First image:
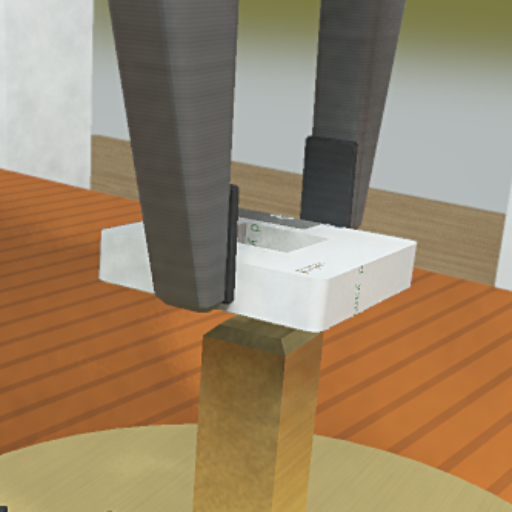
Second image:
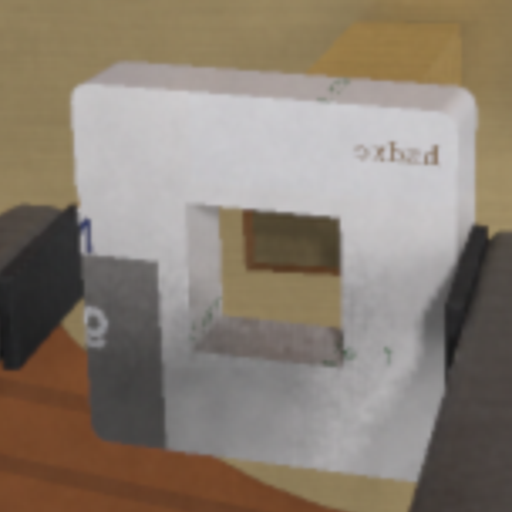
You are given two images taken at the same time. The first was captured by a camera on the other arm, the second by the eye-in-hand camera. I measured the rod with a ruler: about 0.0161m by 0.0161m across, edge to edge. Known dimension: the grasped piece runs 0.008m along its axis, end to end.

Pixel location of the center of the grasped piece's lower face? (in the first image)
(260,283)

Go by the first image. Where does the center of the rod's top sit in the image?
(265,322)

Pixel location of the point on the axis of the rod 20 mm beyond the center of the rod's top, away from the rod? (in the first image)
(274,212)

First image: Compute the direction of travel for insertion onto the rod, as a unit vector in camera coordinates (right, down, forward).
[-0.06, 0.94, 0.34]

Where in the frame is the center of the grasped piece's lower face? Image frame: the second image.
(292,252)

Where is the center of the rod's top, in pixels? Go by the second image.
(303,216)

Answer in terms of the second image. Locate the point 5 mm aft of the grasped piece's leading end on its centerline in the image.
(276,272)

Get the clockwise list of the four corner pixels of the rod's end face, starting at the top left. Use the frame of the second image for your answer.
(249,164), (352,169), (356,268), (255,262)

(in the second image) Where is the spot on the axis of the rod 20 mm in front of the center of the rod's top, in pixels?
(244,295)

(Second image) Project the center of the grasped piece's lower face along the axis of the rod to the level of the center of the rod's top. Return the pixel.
(311,225)

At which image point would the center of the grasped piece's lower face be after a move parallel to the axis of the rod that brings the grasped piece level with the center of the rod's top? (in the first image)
(257,322)

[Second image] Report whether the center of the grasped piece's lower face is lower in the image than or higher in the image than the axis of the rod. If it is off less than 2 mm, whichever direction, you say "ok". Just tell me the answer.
ok

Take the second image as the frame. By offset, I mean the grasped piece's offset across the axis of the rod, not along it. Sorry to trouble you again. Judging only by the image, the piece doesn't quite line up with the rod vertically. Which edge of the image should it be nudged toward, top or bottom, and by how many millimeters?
Top, 1 mm

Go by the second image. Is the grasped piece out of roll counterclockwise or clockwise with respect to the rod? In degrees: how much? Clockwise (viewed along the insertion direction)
1 degree clockwise

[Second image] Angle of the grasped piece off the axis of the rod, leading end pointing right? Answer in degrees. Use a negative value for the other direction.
3

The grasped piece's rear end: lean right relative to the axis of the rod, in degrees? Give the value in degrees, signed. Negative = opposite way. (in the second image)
-3

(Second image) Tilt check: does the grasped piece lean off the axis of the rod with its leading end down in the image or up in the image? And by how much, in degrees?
0 degrees
